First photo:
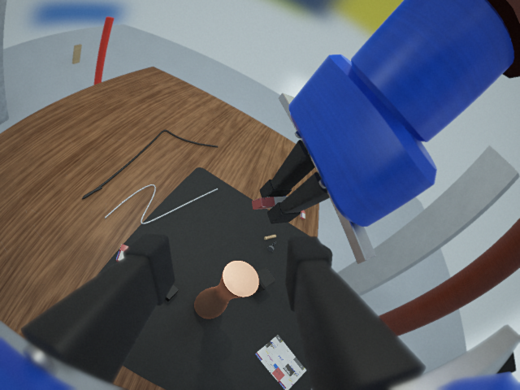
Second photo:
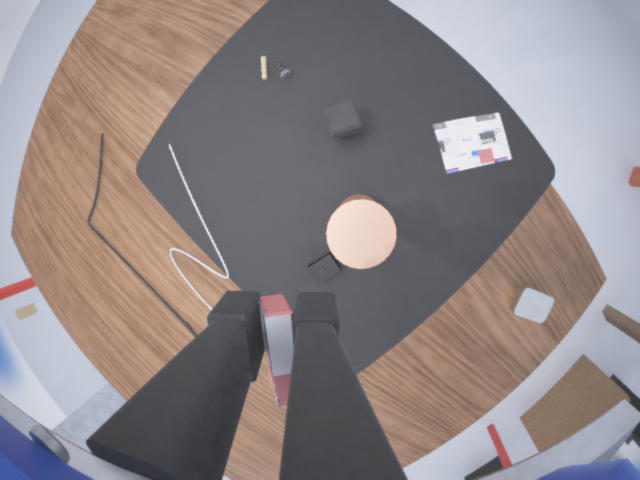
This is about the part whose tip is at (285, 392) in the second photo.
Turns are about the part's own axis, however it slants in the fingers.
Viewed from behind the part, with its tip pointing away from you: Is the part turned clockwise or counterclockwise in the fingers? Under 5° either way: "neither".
counterclockwise
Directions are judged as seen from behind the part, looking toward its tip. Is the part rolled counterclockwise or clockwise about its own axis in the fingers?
counterclockwise
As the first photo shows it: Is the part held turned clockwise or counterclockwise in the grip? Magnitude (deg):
clockwise, 18°
